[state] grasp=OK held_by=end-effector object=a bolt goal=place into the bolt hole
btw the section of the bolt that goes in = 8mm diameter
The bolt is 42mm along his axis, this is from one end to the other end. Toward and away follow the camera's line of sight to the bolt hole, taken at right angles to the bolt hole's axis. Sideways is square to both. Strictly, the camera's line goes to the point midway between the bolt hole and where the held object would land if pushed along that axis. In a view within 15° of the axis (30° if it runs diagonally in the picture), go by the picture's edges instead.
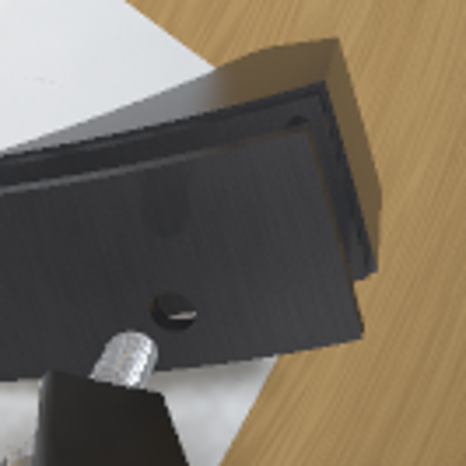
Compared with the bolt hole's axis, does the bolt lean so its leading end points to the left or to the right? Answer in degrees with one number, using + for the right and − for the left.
-2.7
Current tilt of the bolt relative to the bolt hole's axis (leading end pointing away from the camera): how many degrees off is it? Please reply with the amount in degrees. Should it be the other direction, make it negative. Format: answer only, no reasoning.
7.4
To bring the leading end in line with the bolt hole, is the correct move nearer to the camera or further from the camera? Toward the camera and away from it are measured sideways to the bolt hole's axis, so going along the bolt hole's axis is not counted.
further
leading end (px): (132, 351)
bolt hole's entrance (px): (172, 312)
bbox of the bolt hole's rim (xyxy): [149, 292, 195, 331]
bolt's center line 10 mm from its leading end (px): (118, 379)
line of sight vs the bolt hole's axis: 32.1°
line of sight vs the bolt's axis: 28.5°
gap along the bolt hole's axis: 2.02 cm
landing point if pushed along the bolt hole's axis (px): (167, 297)
